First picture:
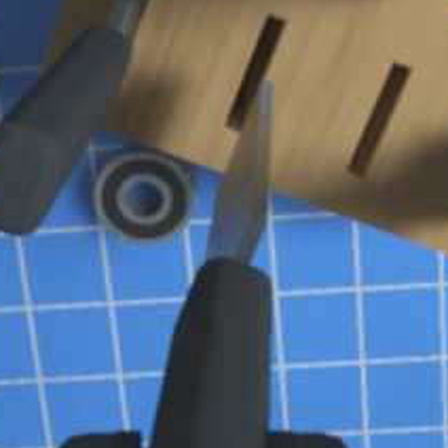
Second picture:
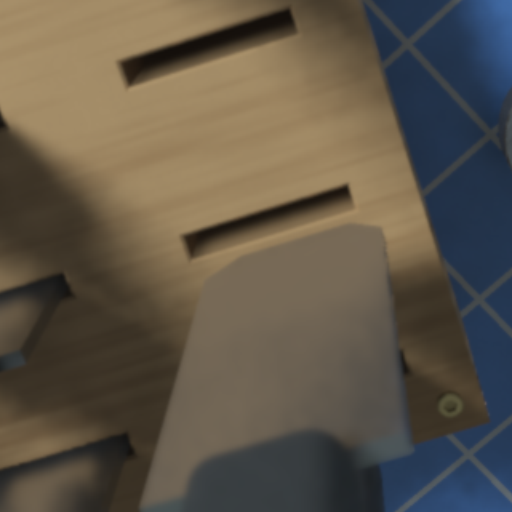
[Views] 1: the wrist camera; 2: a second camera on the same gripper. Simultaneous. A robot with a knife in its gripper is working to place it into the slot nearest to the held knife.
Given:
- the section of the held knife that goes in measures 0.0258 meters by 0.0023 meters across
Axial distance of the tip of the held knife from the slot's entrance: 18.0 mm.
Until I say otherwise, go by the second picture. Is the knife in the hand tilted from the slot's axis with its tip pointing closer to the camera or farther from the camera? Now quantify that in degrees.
0°

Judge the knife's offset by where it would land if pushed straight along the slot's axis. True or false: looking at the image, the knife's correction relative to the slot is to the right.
False

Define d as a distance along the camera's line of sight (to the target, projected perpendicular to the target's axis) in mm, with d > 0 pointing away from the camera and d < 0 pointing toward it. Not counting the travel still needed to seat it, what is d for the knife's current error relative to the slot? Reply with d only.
-3.2

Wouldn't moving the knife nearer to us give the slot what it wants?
No
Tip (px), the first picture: [245, 125]
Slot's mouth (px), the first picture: [253, 75]
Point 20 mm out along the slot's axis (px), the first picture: [249, 103]
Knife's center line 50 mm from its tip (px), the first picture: [232, 235]
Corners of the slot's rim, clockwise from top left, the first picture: [267, 14], [285, 21], [240, 133], [222, 127]
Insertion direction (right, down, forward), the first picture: [0.00, -0.25, 0.97]
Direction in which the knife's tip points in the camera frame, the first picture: [0.00, -0.25, 0.97]
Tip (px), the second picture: [296, 242]
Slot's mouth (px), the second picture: [269, 223]
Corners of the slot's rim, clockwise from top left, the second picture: [182, 236], [348, 185], [356, 210], [191, 260]
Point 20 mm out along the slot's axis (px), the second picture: [263, 265]
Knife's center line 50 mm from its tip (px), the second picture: [283, 388]
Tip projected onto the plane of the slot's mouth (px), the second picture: [298, 207]
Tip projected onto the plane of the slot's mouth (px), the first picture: [249, 98]
